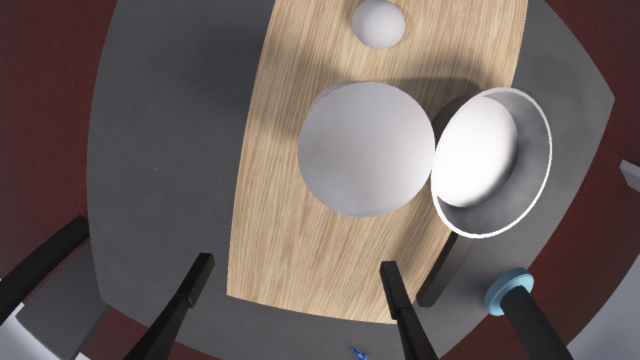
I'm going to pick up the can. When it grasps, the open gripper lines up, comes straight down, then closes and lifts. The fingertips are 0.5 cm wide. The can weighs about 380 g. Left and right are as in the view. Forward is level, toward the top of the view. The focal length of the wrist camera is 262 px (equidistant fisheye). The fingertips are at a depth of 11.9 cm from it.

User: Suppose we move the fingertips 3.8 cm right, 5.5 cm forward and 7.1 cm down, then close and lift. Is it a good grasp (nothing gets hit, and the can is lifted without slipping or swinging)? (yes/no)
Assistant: yes

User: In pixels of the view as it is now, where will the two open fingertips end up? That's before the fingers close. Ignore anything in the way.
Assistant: (298, 121) and (419, 127)

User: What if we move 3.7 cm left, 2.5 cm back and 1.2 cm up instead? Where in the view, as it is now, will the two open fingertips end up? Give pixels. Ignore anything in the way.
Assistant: (160, 300) and (303, 320)

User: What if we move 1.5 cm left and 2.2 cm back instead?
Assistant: (199, 287) and (347, 298)

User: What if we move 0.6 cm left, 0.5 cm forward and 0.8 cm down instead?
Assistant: (206, 240) and (365, 248)

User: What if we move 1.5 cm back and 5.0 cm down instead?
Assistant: (243, 231) and (363, 235)

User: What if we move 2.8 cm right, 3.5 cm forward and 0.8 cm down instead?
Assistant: (264, 189) and (440, 193)

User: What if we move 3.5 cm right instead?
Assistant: (282, 263) and (444, 261)

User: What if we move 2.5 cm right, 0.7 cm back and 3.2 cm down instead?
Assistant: (274, 237) and (407, 239)

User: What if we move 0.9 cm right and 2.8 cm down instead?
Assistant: (244, 230) and (385, 235)
